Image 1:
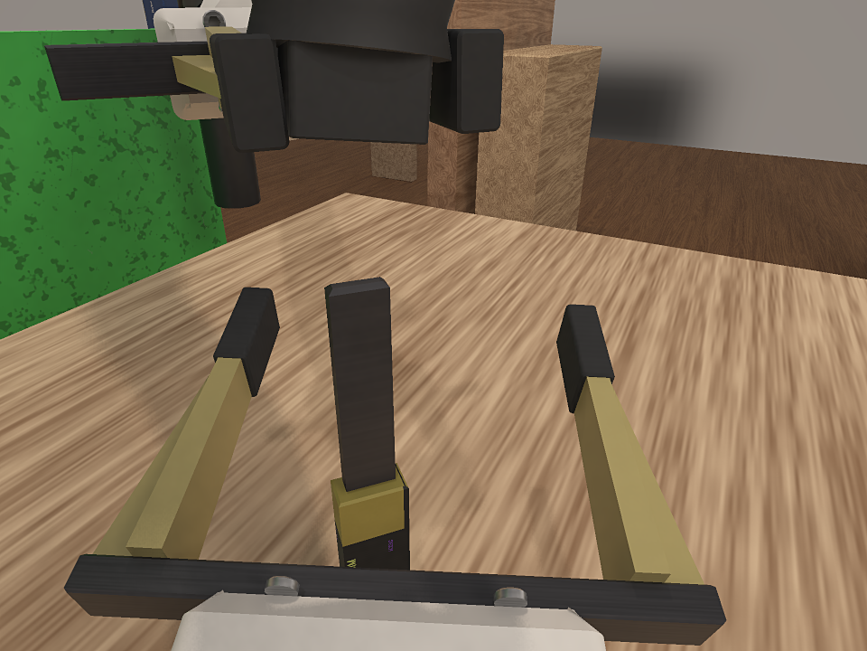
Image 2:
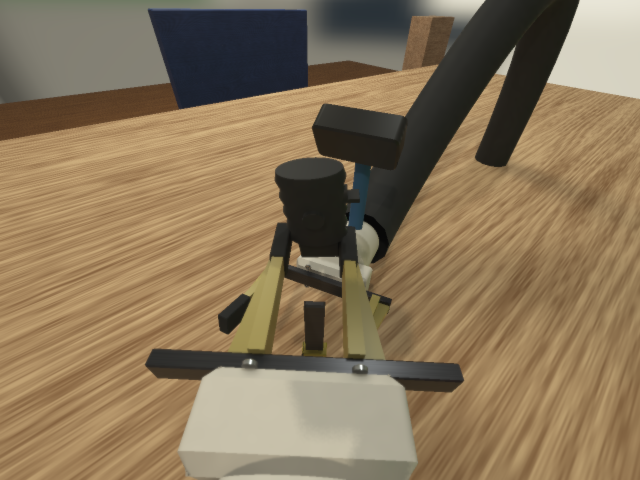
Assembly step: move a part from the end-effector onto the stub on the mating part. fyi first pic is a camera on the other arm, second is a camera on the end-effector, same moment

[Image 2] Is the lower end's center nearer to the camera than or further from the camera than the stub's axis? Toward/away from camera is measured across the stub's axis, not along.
Further

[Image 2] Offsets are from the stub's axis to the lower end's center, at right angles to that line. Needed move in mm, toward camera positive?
14.0 mm

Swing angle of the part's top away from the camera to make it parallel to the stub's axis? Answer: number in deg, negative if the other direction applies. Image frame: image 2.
6.8

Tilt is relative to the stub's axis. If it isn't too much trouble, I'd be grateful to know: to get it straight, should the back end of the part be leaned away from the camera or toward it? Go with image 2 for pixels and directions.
Away

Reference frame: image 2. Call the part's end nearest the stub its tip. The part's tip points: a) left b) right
b

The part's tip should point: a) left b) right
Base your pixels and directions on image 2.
a

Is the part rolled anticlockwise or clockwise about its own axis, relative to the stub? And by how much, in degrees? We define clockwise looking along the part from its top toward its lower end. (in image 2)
0.0 degrees

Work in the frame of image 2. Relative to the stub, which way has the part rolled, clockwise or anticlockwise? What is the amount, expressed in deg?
0.0 degrees

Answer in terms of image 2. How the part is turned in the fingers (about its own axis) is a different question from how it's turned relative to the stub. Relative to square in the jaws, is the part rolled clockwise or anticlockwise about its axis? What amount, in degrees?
Anticlockwise, 0.5 degrees

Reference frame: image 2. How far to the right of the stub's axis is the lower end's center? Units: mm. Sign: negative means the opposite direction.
2.9

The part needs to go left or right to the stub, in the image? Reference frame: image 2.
Left
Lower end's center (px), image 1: (353, 139)
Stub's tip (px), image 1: (356, 282)
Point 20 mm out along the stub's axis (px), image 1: (350, 181)
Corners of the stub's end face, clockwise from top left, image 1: (330, 284), (380, 276), (383, 281), (332, 288)
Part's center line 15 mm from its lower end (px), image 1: (354, 25)
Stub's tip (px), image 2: (314, 303)
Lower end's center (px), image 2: (320, 248)
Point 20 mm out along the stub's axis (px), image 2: (314, 280)
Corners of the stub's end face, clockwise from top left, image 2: (305, 301), (323, 302), (323, 305), (305, 304)
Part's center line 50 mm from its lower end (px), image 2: (309, 168)
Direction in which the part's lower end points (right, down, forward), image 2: [0.08, 0.66, 0.75]
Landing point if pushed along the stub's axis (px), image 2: (319, 283)
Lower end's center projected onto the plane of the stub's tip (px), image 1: (363, 316)
